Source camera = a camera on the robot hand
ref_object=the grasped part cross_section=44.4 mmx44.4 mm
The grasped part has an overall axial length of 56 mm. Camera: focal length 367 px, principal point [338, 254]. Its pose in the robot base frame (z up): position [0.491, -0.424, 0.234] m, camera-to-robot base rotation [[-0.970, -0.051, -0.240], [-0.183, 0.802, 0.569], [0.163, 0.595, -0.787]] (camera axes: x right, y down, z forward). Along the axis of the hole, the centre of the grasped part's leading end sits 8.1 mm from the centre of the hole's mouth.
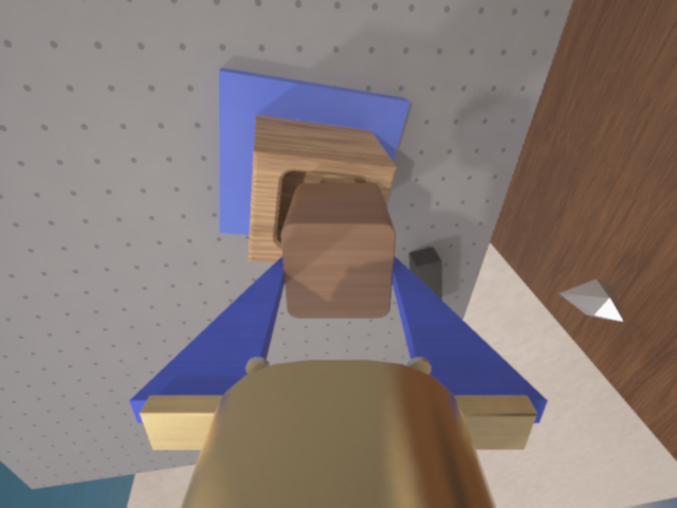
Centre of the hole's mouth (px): [321, 214]
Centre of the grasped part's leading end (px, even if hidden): [338, 222]
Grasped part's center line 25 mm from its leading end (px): [338, 242]
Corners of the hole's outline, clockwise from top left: [283, 170], [370, 180], [353, 250], [275, 246]
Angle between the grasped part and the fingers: 0°
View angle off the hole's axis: 32°
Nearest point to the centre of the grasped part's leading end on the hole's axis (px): [323, 222]
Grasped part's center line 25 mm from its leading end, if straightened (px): [346, 249]
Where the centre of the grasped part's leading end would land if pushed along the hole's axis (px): [335, 215]

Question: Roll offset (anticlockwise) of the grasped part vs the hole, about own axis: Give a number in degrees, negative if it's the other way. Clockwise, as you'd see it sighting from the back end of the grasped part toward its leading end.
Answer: 10

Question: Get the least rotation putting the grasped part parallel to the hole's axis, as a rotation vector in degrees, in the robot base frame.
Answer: [-8, -11, 0]

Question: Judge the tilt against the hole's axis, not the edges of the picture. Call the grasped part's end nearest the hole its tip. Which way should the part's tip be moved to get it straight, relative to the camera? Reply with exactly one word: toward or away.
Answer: toward

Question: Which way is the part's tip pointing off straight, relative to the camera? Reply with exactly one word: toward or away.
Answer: away

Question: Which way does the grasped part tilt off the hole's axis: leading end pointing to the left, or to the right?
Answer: Right

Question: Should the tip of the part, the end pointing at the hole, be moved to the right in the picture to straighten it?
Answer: No

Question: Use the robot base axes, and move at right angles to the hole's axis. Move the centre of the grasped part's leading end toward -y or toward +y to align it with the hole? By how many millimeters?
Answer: 0.3 mm +y

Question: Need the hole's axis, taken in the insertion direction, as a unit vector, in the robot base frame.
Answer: [0.00, 0.00, -1.00]

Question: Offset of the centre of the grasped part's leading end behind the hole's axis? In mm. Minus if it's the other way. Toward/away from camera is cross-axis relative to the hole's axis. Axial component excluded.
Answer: 3.0

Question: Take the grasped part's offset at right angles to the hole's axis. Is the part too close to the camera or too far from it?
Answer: Too far
